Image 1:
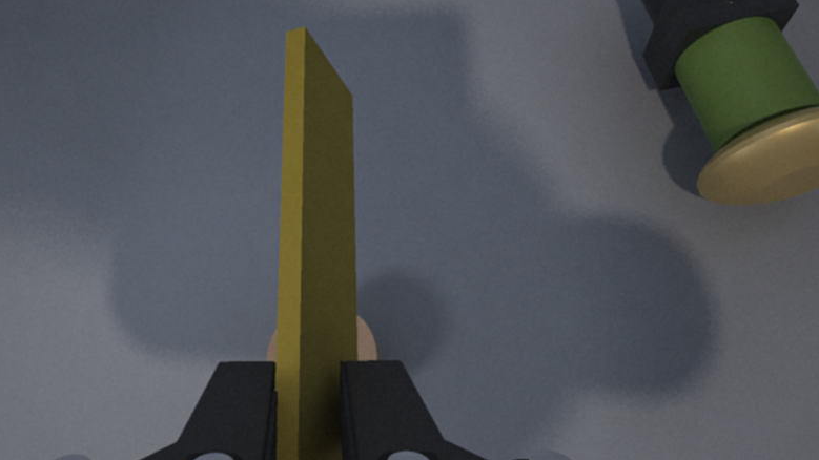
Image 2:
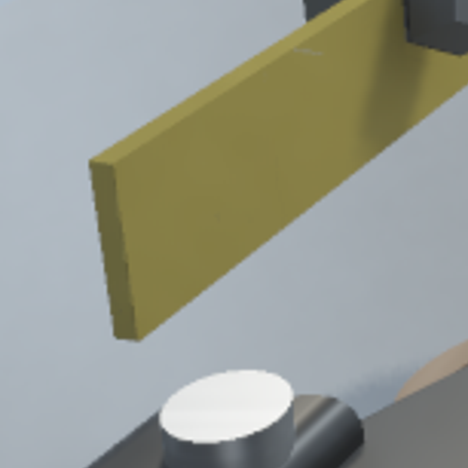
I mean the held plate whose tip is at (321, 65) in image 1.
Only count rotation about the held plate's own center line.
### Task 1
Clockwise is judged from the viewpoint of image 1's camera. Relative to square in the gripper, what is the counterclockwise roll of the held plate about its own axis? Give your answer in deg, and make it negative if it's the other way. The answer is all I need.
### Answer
24
